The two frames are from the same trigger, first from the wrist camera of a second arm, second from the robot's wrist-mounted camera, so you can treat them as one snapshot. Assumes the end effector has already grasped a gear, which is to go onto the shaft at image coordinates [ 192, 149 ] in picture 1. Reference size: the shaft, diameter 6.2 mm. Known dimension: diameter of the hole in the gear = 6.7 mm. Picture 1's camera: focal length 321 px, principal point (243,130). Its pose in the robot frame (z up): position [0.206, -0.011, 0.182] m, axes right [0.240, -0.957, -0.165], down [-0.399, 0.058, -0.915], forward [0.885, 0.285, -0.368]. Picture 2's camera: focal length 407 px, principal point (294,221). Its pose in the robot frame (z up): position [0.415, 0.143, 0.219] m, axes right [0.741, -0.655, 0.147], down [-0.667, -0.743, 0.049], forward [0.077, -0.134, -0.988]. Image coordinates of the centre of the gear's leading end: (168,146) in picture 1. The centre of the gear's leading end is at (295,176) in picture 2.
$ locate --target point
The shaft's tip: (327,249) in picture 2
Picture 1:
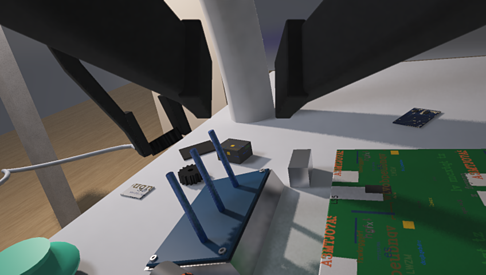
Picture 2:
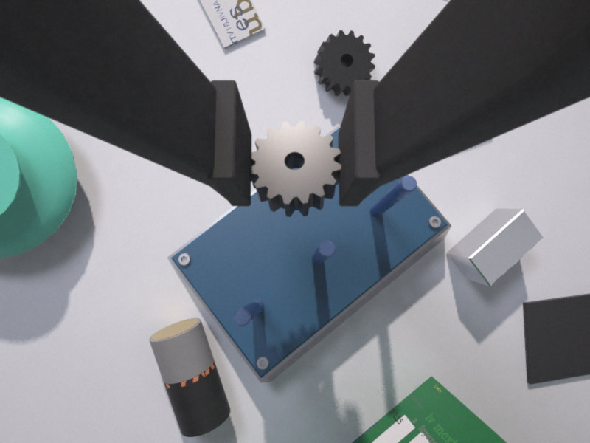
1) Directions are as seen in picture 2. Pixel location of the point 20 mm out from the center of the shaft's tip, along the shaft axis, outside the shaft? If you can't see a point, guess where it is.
(332,244)
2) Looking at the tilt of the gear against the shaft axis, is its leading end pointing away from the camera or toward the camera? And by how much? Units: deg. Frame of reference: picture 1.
11 degrees toward
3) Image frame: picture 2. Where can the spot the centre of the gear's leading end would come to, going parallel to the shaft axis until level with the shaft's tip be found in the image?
(295,180)
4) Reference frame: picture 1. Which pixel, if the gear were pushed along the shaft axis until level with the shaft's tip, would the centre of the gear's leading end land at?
(171,152)
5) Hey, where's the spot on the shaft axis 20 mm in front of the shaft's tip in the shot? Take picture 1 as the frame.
(182,128)
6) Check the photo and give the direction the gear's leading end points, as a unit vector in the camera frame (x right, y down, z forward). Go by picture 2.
[0.03, 0.34, 0.94]
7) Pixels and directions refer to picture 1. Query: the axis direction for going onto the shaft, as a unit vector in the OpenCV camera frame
[0.38, 0.88, 0.28]
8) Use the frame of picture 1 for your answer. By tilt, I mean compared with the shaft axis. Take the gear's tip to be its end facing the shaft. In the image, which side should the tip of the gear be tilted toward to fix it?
Left
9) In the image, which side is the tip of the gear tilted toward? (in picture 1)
Right
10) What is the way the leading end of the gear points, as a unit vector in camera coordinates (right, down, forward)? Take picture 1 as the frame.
[0.50, 0.86, 0.11]
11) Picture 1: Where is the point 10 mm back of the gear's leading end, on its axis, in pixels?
(162,137)
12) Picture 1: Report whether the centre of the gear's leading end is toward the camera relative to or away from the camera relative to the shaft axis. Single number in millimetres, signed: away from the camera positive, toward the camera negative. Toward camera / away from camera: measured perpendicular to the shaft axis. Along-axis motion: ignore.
21.8
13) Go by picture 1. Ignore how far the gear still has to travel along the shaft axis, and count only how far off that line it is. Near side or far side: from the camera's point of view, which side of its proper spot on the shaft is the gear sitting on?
Far side
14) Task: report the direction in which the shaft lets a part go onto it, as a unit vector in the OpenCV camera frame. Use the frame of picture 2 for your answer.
[0.00, 0.14, 0.99]
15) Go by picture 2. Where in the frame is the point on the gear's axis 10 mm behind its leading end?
(294,163)
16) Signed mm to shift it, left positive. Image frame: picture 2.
-11.5 mm
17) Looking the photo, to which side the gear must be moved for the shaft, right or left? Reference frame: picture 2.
Right
